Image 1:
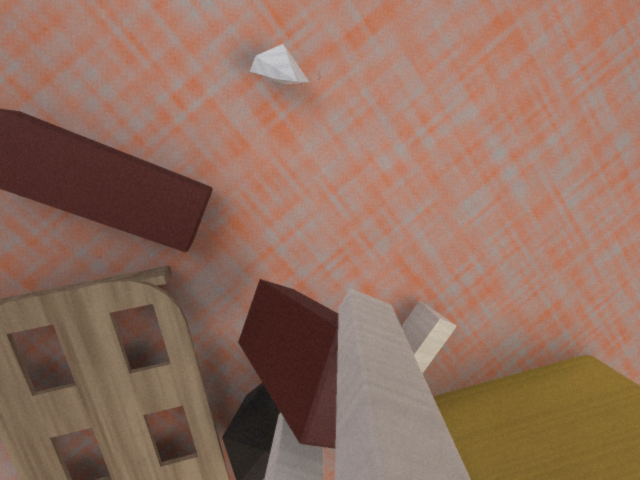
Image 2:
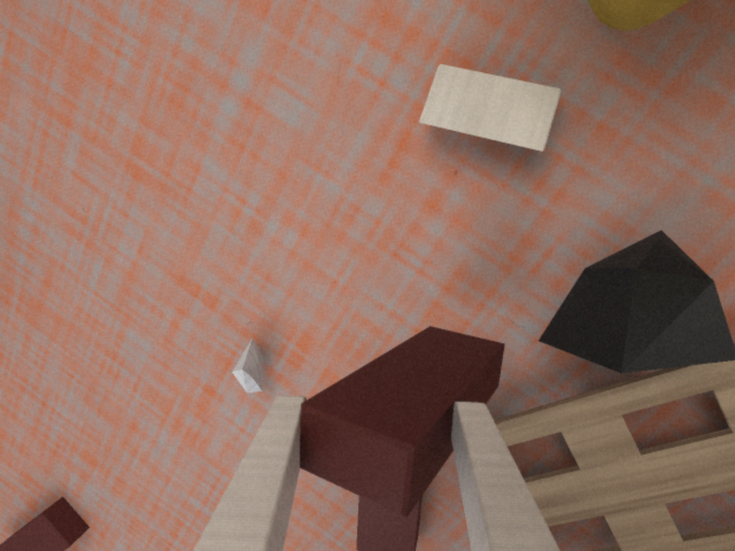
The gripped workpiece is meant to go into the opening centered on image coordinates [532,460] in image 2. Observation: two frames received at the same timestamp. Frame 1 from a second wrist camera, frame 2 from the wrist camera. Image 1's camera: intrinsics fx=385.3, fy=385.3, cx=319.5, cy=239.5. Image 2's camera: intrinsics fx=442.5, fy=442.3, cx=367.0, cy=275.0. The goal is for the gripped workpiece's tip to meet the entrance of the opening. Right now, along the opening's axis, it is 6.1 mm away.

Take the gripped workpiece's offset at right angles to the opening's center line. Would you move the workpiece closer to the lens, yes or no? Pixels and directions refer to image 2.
No
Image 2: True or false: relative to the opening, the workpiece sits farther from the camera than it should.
False
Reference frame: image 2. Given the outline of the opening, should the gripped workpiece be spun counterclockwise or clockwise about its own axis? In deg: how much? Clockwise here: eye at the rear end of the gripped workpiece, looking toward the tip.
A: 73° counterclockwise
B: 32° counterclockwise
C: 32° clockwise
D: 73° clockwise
B
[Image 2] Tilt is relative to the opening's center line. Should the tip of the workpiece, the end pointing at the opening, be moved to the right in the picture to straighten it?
No
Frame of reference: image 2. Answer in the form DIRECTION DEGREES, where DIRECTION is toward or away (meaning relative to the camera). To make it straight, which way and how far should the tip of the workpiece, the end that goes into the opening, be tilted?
toward 9
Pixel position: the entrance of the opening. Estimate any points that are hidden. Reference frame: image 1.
(141, 339)
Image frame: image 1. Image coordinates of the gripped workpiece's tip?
(265, 314)
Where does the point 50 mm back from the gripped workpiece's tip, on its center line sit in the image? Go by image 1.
(322, 367)
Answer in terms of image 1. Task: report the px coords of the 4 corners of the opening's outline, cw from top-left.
(109, 312), (153, 303), (170, 364), (129, 373)
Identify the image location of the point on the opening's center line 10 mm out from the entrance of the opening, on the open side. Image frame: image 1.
(132, 354)
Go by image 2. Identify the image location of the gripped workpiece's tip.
(464, 354)
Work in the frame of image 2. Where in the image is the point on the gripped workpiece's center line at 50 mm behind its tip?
(384, 426)
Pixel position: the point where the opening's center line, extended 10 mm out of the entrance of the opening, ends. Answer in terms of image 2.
(535, 483)
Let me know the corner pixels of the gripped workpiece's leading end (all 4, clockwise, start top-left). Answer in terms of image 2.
(432, 328), (502, 344), (497, 382), (428, 363)
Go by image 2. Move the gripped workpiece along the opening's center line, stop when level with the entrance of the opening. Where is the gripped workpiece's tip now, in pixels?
(465, 345)
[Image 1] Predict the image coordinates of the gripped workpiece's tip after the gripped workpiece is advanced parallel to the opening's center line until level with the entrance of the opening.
(265, 307)
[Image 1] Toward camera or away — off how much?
19.8 mm toward the camera.
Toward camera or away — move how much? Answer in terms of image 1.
19.8 mm away from the camera.
